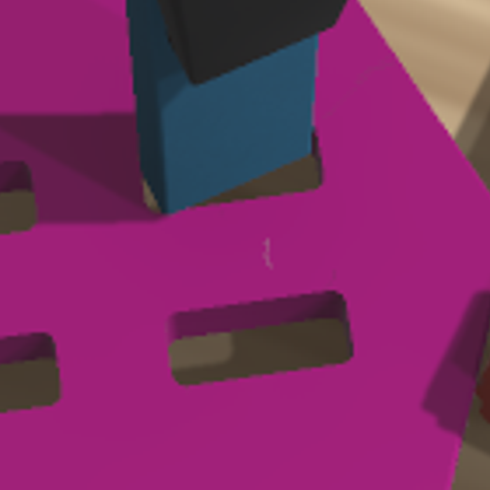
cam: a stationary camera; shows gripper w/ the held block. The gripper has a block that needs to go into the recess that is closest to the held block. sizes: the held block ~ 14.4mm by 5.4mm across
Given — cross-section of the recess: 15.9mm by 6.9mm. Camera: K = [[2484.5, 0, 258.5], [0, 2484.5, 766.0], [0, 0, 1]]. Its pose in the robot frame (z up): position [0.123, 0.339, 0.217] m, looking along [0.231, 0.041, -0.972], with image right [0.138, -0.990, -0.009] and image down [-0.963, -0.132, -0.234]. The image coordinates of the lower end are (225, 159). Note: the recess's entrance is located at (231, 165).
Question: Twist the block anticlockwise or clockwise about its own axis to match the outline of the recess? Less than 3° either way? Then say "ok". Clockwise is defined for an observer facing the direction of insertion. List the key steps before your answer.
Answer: Across its lower end, its midline runs from (151, 192) to (299, 127)
Matched to the recess, that would run from (144, 170) to (307, 148)
So it's rolled about 17° anticlockwise
Answer: clockwise

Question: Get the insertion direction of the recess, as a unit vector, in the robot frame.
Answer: [0.00, 0.00, -1.00]

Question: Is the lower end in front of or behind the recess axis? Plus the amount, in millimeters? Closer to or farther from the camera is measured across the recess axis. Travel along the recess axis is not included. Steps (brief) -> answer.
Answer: Lower end at (225, 159), recess at (231, 165)
Gap along the axis ≈ 1.3 mm
Pushed straight in, it lands at (226, 166)
Its miss has a component of 0.5 px toward the viewer
Scale that way ≈ 10.39 px/mm
Offset = 0.5 / 10.39 = 0.0 mm
Answer: 0.0 mm

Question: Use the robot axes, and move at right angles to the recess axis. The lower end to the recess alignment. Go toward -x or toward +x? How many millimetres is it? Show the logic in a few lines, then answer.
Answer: Move to the right ≈ 0.4 mm, along [0.18, -0.98, 0.00]
Move away from the viewer ≈ 0.0 mm, along [0.98, 0.18, 0.00]
x: 0.4 × 0.18 + 0.0 × 0.98 = 0.1 mm
Answer: +x, 0.1 mm

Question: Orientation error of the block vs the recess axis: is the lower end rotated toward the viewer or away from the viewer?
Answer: away

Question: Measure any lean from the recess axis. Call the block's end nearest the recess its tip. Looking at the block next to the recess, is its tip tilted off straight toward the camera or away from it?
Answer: Its tip is tilted off away from the camera.
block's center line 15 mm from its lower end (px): (225, 79)
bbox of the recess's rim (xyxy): [136, 117, 326, 214]
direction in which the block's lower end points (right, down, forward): [-0.01, 0.20, 0.98]
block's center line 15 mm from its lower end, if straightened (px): (221, 73)
